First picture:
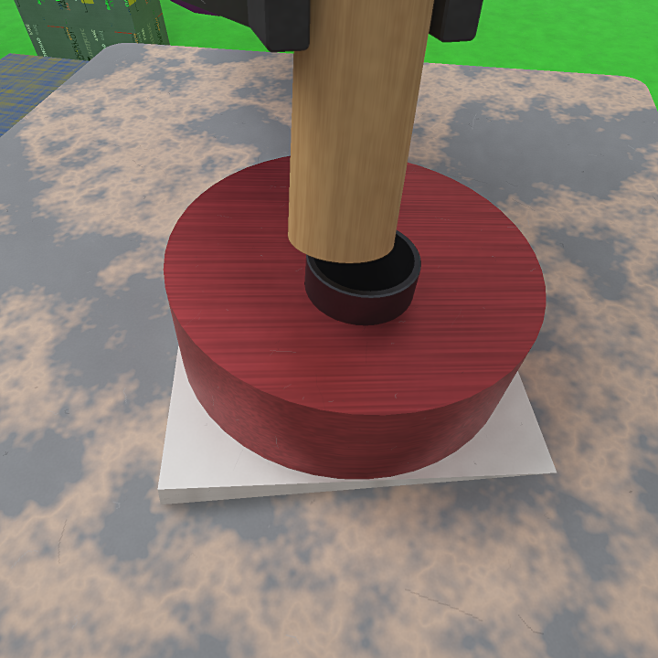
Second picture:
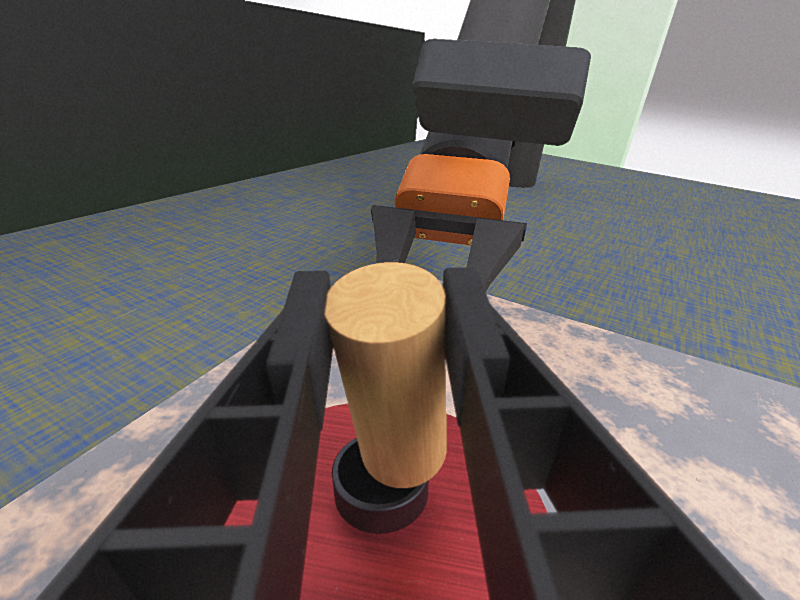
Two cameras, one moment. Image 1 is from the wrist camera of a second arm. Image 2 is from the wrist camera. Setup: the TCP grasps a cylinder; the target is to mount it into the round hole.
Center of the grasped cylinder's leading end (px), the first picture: [341, 237]
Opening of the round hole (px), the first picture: [364, 254]
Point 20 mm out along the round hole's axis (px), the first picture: [374, 192]
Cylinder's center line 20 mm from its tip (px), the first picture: [348, 159]
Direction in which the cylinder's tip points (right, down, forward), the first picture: [-0.07, 0.81, 0.59]
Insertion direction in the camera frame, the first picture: [-0.07, 0.65, 0.76]
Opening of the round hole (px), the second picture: [380, 466]
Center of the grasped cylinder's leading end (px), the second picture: [403, 446]
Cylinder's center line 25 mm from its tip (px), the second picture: [397, 399]
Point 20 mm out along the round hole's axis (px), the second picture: [378, 420]
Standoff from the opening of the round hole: 8.1 mm
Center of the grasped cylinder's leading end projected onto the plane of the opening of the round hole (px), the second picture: [403, 464]
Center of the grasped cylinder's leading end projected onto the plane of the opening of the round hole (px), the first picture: [338, 260]

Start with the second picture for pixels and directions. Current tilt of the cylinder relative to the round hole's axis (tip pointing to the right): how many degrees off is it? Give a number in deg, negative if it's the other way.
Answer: 4.3

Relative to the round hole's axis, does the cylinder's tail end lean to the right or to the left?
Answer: Left

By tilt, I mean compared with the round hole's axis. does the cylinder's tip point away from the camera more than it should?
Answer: yes

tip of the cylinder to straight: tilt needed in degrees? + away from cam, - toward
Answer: -12.5°

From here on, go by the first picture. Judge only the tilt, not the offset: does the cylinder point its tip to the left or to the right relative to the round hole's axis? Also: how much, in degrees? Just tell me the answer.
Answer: 1.3° right
